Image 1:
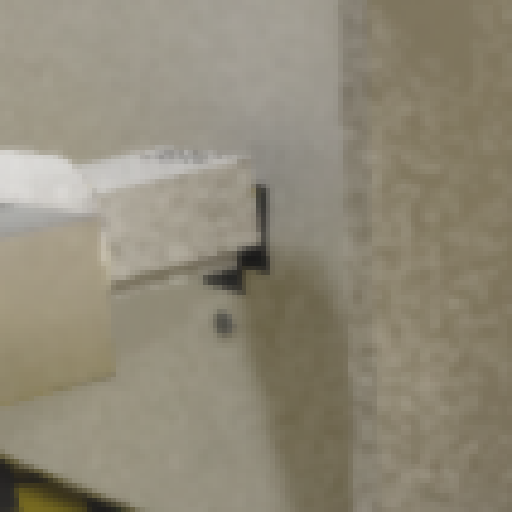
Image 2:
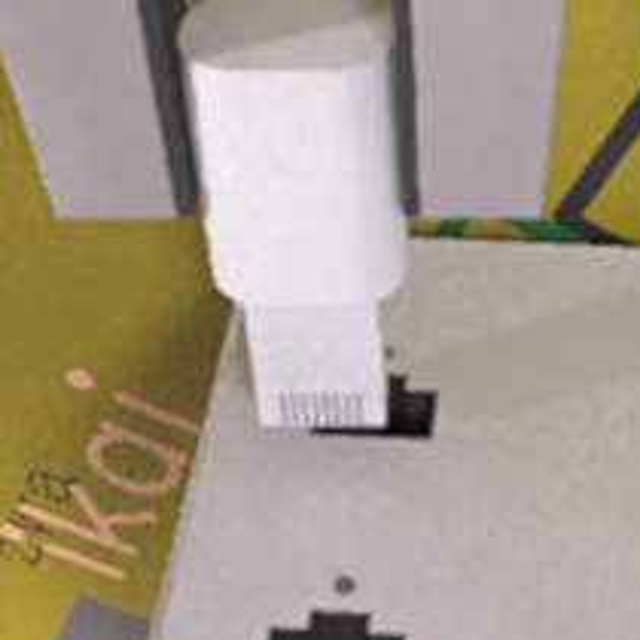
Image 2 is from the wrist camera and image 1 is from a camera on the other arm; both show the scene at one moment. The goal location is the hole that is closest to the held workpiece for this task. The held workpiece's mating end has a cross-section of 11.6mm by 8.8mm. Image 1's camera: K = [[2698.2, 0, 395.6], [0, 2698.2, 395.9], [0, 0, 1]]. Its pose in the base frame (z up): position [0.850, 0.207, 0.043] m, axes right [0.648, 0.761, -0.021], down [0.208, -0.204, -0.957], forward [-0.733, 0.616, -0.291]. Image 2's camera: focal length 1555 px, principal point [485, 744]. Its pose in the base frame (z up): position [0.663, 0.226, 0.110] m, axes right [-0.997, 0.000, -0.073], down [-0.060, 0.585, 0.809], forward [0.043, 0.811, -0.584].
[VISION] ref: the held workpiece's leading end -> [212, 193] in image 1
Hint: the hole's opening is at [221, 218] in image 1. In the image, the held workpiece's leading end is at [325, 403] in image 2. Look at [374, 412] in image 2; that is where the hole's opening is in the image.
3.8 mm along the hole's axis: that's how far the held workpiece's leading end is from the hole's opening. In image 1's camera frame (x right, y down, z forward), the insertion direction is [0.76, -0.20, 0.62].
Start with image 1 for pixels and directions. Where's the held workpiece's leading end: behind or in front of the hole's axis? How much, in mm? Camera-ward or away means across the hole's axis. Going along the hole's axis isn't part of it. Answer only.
In front, 5 mm
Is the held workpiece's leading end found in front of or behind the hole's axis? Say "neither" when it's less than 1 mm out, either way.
In front
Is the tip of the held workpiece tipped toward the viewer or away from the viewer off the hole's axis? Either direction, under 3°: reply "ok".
ok
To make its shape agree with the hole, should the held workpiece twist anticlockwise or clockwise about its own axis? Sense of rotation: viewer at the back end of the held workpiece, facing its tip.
Clockwise
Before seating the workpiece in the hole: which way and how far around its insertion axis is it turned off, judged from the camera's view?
counterclockwise 4°
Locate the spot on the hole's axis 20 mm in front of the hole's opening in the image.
[6, 262]
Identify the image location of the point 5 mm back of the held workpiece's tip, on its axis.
[159, 206]
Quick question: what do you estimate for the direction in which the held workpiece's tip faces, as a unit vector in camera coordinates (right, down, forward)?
[0.76, -0.24, 0.61]
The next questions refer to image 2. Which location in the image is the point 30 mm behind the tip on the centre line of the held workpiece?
[295, 108]
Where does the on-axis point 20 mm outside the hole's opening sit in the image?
[361, 240]
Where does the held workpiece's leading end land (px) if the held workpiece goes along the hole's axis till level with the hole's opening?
[328, 433]
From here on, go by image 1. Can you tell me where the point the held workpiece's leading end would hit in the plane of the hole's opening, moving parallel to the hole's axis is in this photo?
[251, 186]
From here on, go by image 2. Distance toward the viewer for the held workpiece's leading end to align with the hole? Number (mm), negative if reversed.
-2
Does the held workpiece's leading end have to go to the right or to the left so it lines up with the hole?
Right
